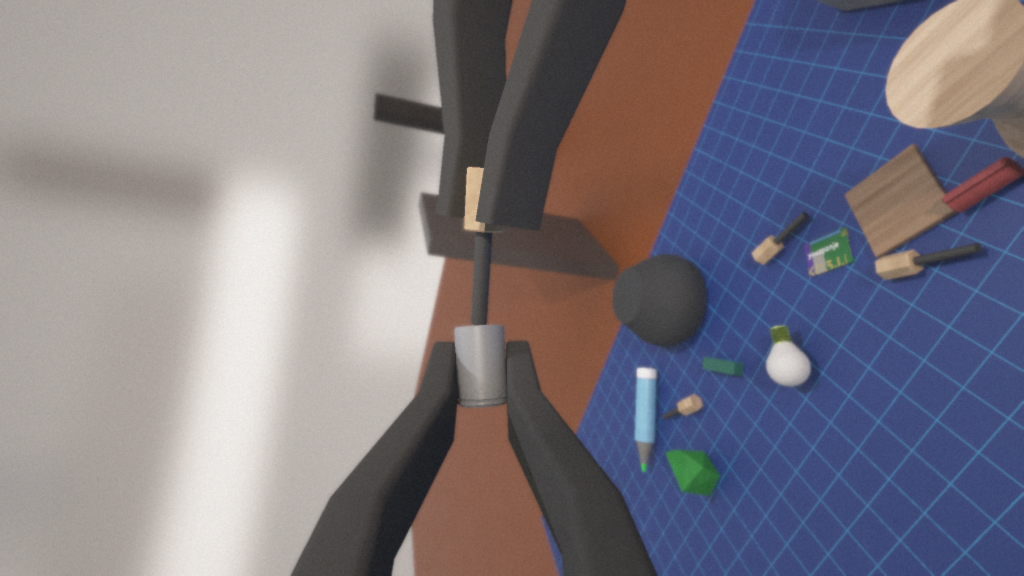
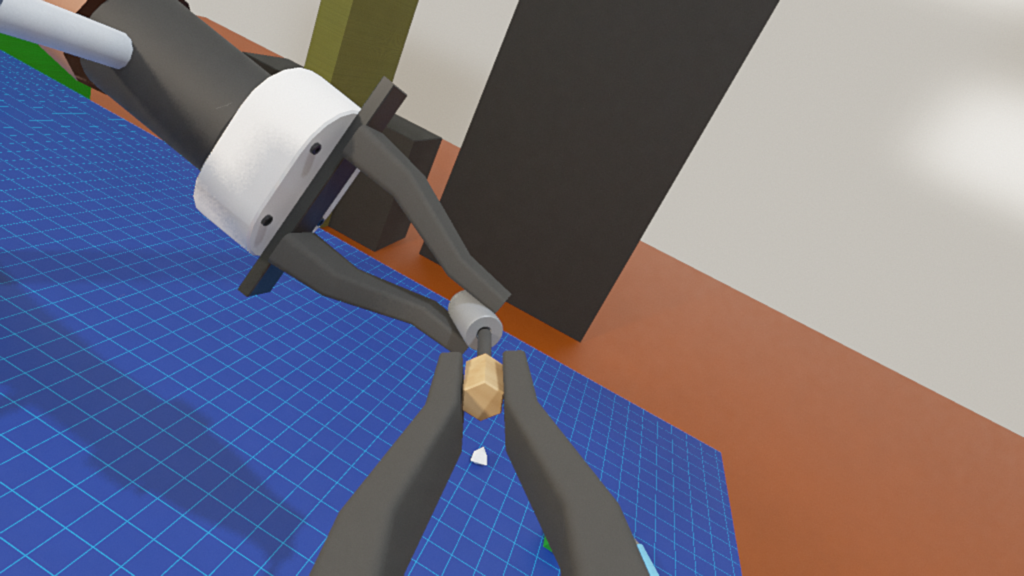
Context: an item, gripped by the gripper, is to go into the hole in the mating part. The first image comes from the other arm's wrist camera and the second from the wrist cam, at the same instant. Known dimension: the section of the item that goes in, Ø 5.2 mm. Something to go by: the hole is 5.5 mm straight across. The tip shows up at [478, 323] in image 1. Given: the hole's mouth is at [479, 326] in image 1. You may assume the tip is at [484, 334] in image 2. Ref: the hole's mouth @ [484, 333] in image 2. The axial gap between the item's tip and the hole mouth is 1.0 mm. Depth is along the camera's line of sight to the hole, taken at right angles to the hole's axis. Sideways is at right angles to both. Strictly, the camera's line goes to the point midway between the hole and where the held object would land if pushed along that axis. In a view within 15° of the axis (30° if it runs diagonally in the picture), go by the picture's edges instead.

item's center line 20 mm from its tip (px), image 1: [482, 261]
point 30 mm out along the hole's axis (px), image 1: [474, 234]
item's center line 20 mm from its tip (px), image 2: [484, 358]
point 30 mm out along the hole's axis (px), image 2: [513, 378]
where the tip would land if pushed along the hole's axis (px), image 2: [483, 333]
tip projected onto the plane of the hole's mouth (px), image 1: [479, 326]
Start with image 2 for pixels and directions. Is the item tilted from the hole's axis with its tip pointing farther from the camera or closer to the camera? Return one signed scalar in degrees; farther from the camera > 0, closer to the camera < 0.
16
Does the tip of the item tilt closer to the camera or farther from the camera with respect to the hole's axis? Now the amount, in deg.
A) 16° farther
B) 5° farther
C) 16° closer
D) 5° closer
A
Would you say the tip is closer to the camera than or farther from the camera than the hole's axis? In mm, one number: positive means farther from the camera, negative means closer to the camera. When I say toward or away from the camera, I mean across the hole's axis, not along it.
-0.2
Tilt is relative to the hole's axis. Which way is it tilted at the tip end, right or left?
right
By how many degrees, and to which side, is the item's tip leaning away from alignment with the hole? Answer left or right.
14 degrees, right
